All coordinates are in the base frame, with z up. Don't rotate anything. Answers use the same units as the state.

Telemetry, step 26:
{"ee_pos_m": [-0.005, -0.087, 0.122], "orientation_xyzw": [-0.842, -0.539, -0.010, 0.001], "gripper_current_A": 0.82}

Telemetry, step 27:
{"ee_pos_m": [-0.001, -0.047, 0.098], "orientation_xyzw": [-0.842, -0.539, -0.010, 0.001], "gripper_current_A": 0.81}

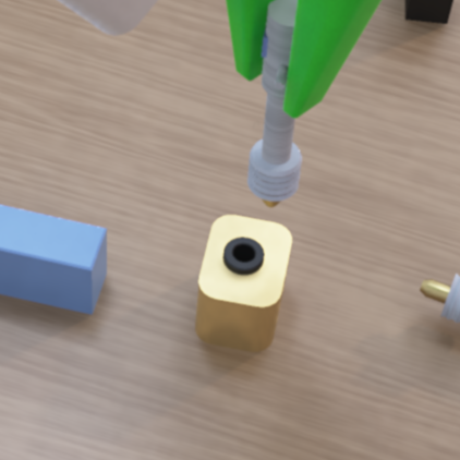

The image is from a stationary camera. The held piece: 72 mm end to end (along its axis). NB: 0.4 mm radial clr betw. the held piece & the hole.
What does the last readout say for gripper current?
0.81 A
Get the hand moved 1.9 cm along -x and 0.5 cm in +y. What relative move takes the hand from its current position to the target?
[-0.019, 0.005, 0.000]
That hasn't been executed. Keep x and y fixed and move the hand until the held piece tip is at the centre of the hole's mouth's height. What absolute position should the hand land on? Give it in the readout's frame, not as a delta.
[-0.001, -0.047, 0.073]
